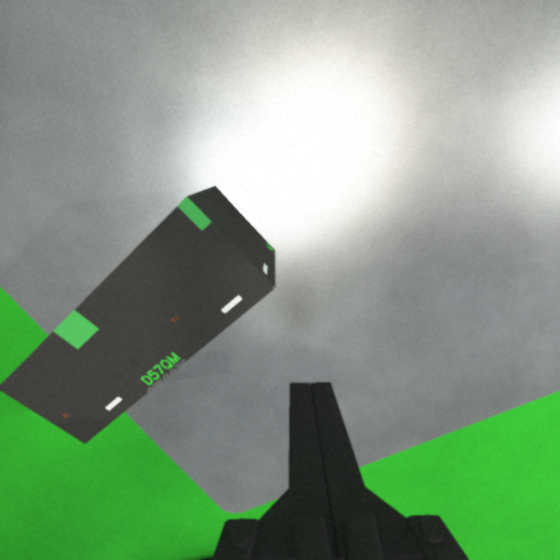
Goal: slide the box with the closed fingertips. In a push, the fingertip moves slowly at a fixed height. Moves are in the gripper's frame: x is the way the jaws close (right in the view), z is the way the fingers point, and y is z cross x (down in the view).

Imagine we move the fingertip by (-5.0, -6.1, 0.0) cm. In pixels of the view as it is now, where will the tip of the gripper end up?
(147, 235)

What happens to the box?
It slides, and turns counterclockwise by about 45° (seen from above).
